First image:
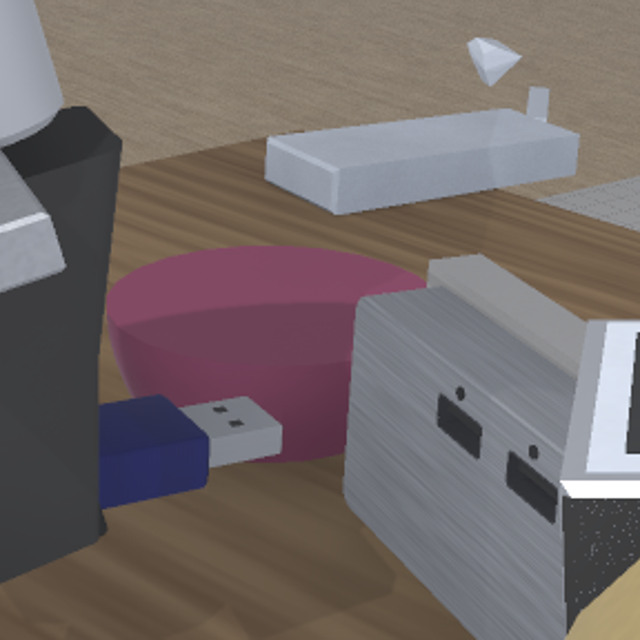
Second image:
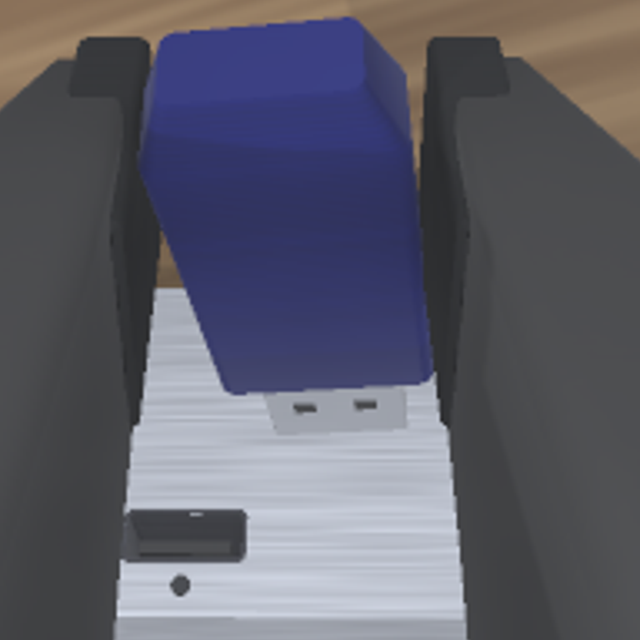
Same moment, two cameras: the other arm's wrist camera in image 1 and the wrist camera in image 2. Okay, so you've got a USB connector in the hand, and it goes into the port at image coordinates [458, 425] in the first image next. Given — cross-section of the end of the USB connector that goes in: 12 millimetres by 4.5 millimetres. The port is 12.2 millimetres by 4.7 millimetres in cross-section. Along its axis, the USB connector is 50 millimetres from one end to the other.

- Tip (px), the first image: (264, 423)
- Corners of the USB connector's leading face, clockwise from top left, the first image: (247, 394), (283, 425), (281, 454), (245, 422)
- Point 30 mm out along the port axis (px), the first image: (261, 465)
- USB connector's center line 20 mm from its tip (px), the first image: (128, 450)
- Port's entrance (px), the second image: (184, 535)
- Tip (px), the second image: (341, 410)
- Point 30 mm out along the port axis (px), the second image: (137, 405)
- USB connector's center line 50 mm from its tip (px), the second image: (260, 65)
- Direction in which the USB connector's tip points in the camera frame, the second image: [0.14, 0.62, 0.77]
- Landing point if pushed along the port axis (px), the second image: (350, 506)
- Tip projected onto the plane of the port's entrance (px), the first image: (403, 398)

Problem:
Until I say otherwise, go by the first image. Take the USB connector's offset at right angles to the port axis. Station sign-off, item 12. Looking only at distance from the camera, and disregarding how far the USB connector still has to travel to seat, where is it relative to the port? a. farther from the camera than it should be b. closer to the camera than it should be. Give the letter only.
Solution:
a

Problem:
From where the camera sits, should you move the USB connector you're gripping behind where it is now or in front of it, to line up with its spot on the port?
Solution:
In front

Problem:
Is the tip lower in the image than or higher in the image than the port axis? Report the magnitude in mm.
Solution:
Higher, 5.6 mm

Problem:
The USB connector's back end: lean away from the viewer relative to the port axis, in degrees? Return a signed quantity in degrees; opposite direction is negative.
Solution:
-3

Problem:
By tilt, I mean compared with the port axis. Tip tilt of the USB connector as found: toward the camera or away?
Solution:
As found, the tip is tilted 3° away from the camera.
